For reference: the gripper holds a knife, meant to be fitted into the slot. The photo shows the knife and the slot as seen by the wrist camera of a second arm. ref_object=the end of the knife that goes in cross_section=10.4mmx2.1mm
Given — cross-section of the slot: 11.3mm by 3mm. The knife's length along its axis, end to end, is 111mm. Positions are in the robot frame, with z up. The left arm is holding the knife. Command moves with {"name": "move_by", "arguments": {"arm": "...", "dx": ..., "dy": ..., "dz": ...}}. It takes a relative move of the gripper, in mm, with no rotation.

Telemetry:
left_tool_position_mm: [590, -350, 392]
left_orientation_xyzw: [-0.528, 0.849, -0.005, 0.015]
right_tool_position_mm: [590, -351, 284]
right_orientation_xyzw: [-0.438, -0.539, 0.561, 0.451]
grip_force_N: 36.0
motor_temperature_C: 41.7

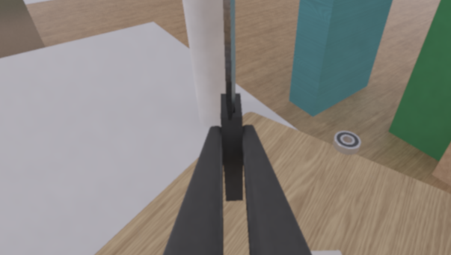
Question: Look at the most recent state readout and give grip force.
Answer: 36.0 N
